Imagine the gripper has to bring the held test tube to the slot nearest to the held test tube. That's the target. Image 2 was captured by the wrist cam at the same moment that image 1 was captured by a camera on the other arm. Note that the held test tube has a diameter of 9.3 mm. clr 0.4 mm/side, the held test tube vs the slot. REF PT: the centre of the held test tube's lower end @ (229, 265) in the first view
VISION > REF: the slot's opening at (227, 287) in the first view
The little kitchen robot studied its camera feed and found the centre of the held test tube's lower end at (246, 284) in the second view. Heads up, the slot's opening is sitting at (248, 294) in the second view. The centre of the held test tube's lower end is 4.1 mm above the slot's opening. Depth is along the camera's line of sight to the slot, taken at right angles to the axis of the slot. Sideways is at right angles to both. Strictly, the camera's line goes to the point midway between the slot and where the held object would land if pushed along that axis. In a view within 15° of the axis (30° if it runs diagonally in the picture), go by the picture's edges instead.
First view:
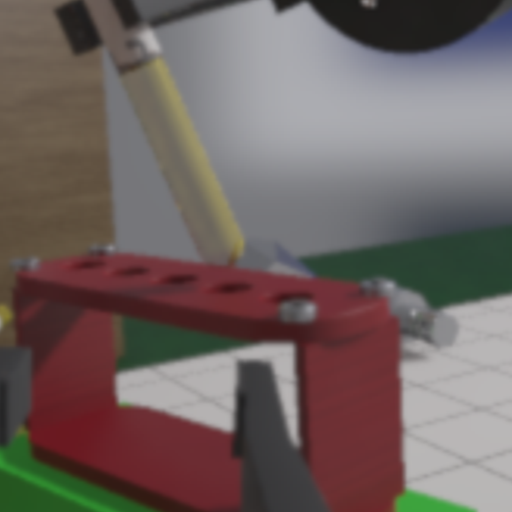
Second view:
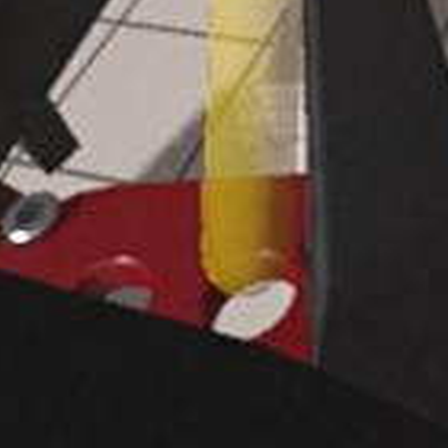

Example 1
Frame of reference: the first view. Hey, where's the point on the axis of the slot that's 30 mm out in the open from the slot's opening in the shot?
(218, 138)
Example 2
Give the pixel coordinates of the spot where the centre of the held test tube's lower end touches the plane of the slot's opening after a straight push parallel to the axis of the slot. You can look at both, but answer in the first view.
(230, 285)
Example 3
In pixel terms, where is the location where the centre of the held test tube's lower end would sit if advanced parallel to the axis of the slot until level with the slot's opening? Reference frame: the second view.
(256, 311)
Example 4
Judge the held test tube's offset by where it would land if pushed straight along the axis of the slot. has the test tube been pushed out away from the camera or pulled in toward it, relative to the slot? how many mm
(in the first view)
pushed out away from the camera, 2.6 mm
